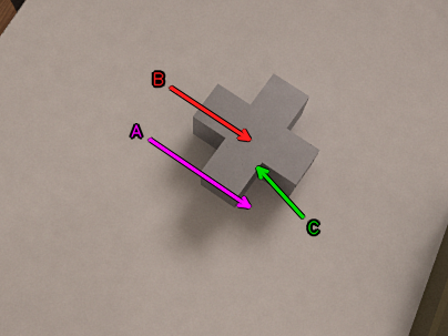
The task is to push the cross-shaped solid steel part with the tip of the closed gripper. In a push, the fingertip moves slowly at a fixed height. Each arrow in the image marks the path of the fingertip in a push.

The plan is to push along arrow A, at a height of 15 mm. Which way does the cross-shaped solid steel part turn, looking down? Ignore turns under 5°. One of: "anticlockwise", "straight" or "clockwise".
anticlockwise
